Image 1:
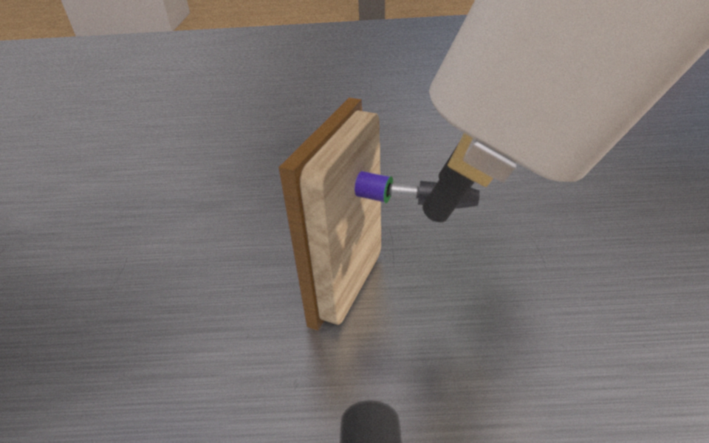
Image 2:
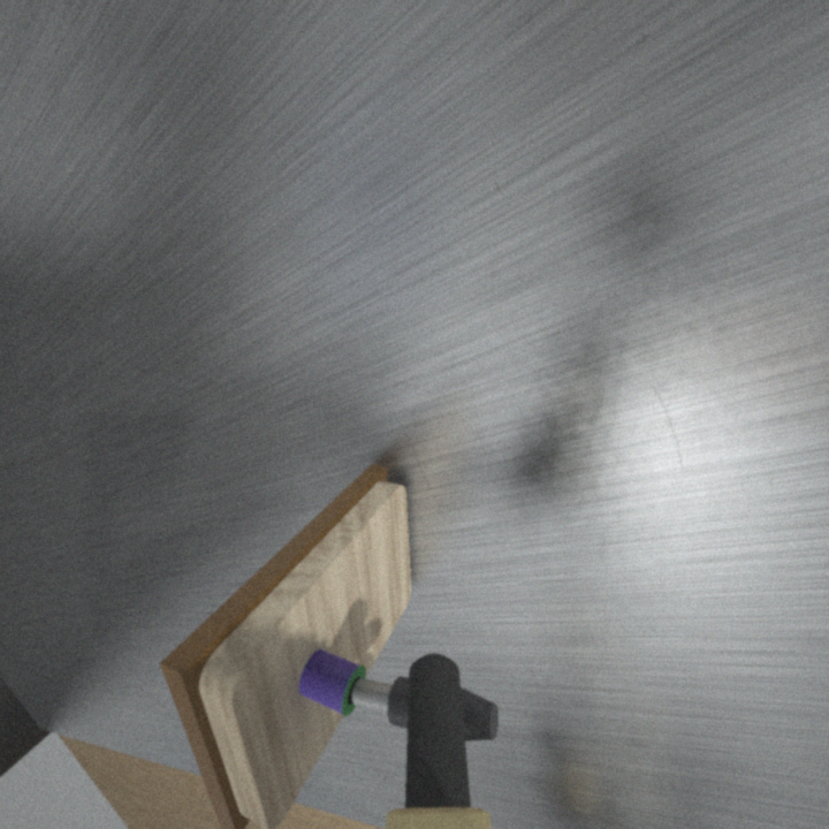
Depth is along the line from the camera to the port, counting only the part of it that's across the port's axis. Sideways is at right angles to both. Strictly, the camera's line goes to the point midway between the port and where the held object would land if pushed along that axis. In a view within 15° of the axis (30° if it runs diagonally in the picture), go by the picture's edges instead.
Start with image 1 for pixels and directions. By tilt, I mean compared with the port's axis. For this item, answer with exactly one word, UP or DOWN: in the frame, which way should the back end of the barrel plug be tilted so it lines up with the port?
DOWN
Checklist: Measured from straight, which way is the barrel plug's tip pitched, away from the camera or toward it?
The tip is pitched 12° toward the camera.
